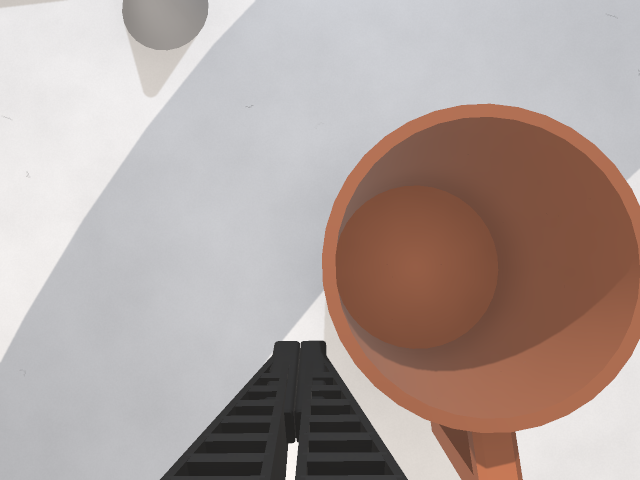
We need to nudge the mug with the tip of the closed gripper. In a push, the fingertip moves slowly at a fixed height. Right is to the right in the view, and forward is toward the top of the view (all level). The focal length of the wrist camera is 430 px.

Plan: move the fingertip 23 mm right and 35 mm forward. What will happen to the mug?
It slides, and turns clockwise by about 25° (seen from above).
